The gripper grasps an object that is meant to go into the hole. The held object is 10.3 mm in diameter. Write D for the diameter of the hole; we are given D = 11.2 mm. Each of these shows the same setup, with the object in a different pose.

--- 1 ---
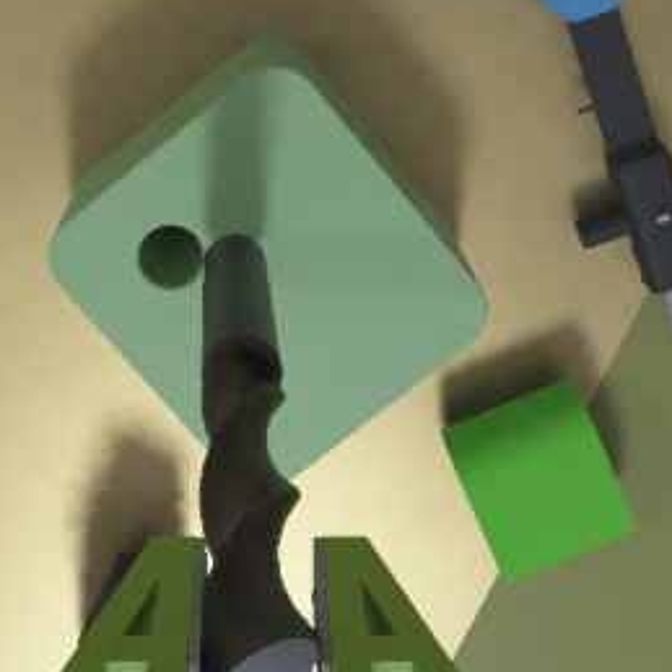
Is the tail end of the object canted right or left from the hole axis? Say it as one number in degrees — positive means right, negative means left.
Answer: 1

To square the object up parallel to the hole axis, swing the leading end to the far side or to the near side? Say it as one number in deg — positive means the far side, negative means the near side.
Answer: -3

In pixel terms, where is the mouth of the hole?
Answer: (171, 257)

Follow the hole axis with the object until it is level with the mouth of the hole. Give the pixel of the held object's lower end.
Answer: (234, 252)

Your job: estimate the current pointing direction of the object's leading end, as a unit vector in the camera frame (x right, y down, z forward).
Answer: [-0.04, -0.13, 0.99]

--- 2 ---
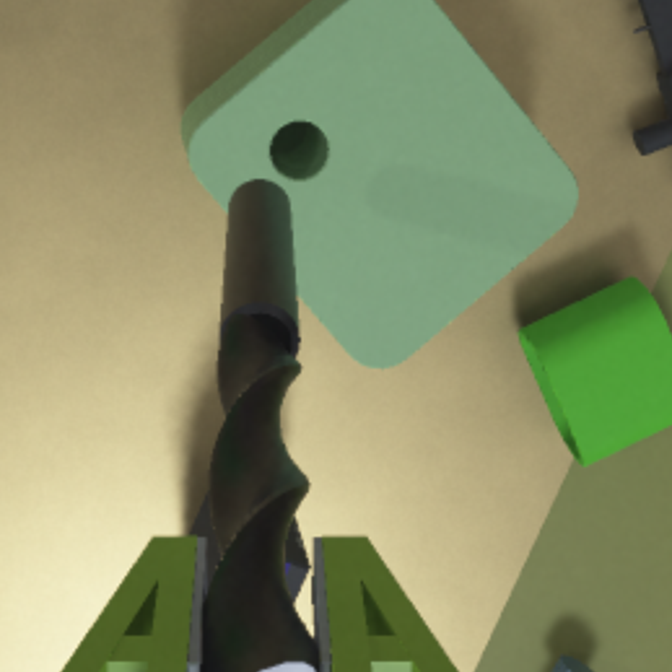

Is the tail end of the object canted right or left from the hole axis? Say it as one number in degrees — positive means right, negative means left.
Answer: -6

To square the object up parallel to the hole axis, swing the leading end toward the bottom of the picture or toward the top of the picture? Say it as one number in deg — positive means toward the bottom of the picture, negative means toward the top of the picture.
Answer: 7

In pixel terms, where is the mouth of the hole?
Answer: (299, 150)

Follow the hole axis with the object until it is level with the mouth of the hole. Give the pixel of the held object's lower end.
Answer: (242, 175)

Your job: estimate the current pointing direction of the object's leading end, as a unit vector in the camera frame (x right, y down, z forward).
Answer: [0.00, -0.23, 0.97]

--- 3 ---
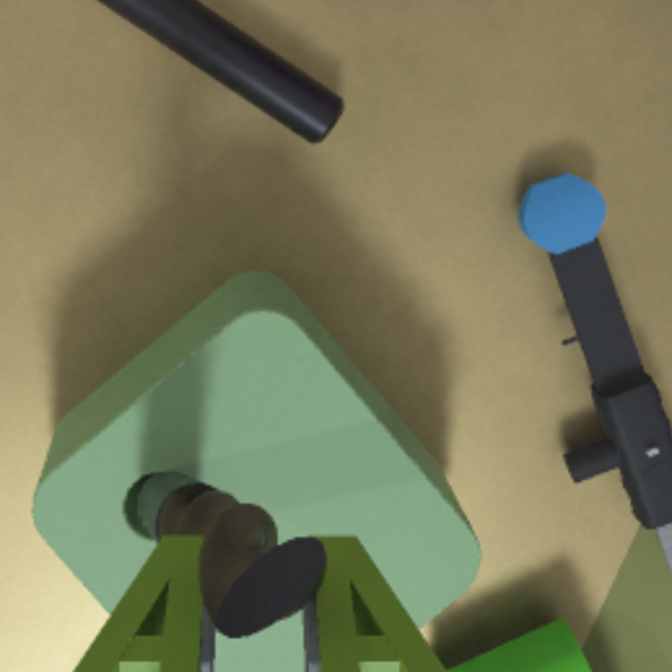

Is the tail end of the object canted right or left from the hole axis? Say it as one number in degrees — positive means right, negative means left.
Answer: 4

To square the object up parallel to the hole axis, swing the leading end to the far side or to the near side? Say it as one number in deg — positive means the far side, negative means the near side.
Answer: -19

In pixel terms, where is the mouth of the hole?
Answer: (158, 506)

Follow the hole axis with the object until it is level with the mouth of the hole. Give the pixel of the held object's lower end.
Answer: (168, 496)

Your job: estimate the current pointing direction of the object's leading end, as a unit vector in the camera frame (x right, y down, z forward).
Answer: [-0.14, 0.26, 0.96]

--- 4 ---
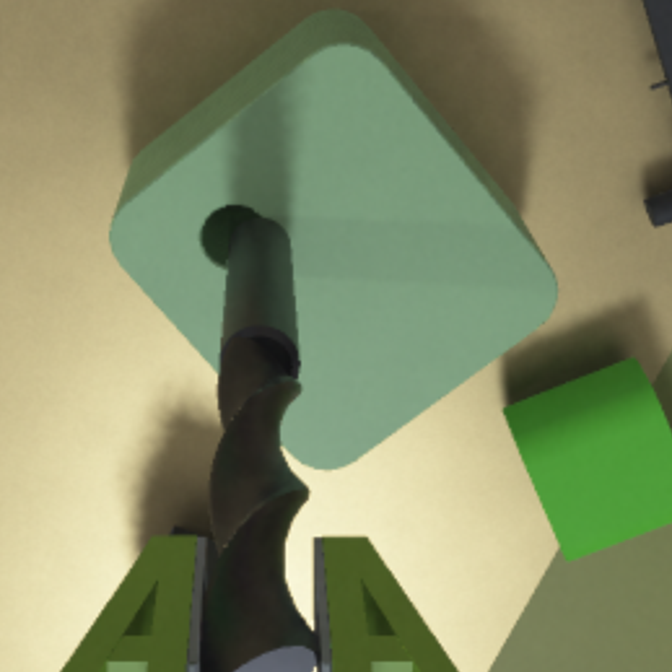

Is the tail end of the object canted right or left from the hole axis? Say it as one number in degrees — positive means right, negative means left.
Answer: 0

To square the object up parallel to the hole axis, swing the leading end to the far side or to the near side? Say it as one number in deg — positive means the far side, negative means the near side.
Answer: -4

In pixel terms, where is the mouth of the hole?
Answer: (234, 237)

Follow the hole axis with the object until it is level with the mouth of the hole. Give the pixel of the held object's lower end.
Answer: (259, 244)

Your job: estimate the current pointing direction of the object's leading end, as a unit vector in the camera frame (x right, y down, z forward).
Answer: [0.00, -0.16, 0.99]

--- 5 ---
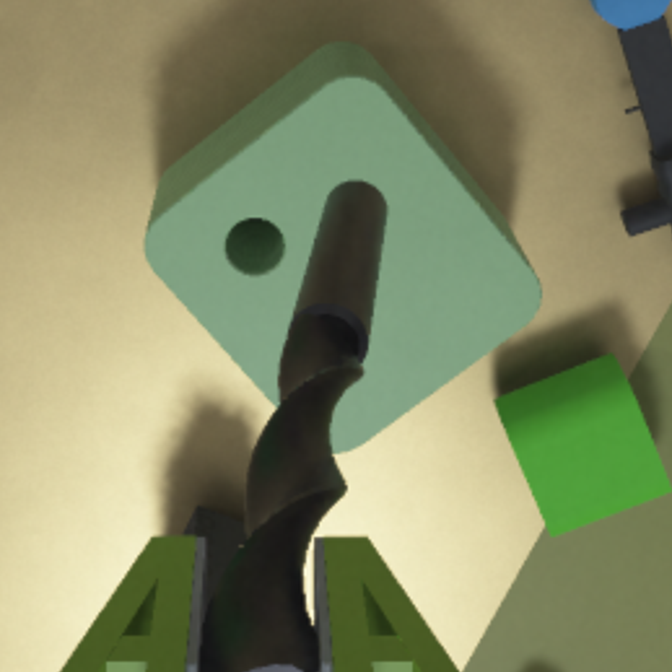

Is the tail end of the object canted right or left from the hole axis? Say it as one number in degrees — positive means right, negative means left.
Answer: -8

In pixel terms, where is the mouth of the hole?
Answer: (255, 246)

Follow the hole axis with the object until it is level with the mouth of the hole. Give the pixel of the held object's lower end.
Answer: (345, 160)

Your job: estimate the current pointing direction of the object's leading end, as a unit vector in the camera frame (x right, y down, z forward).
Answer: [0.14, -0.23, 0.96]

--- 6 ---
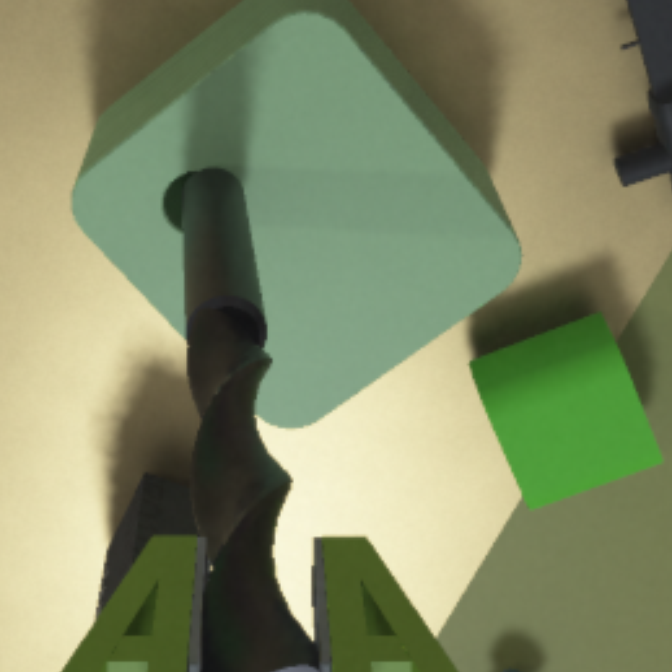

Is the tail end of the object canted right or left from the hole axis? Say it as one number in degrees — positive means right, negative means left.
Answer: 4

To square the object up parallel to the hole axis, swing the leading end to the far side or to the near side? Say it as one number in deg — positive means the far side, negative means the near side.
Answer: -4

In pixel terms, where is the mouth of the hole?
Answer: (196, 204)

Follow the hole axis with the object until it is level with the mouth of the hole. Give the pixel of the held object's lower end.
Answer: (212, 193)

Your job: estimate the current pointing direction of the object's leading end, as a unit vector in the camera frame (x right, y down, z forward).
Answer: [-0.07, -0.25, 0.97]

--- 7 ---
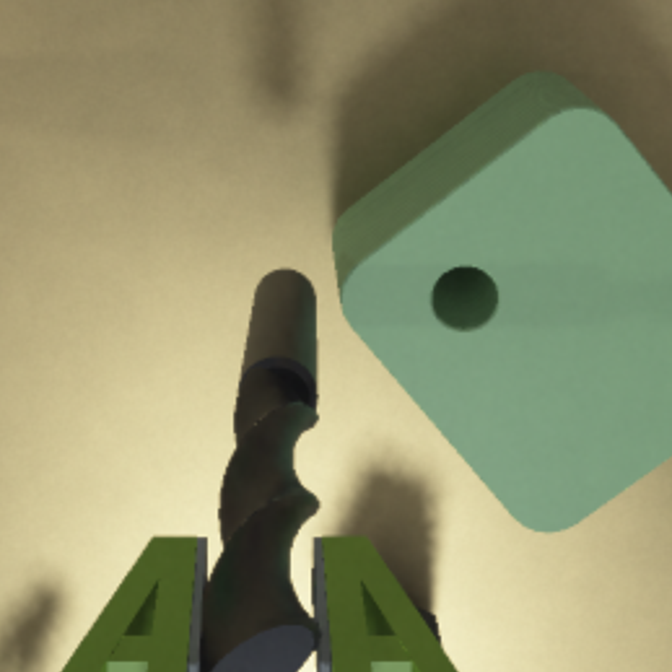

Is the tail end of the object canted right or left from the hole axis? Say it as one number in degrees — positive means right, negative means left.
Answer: 0

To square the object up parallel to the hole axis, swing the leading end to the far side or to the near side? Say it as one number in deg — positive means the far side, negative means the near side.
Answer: -7

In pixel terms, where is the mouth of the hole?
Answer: (465, 298)

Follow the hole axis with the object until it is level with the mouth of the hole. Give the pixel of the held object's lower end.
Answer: (285, 295)

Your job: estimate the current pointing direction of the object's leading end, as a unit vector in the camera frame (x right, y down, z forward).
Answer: [0.04, -0.07, 1.00]

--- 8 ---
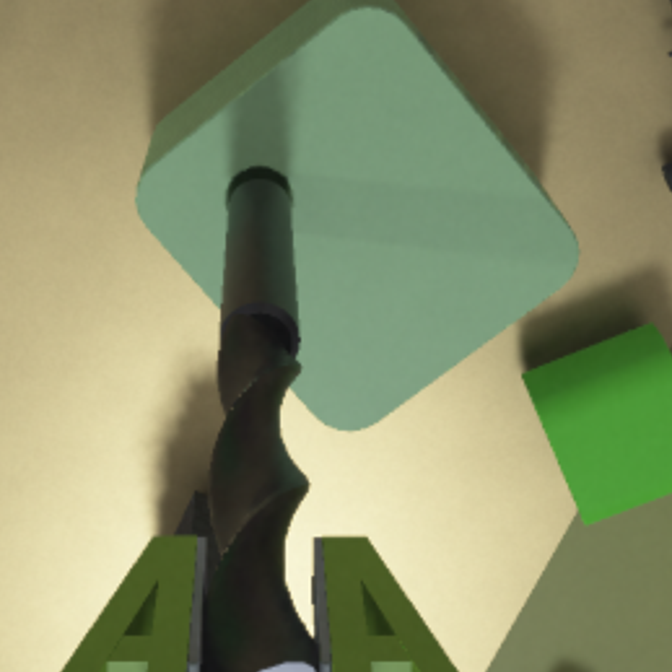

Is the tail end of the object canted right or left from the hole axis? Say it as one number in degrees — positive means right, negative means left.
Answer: 0

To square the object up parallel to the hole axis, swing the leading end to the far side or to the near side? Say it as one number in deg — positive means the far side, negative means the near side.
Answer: 0

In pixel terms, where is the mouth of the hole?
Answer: (259, 199)

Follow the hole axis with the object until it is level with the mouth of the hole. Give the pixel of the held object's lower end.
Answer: (259, 199)

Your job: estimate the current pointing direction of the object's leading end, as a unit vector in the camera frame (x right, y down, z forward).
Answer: [0.00, -0.23, 0.97]
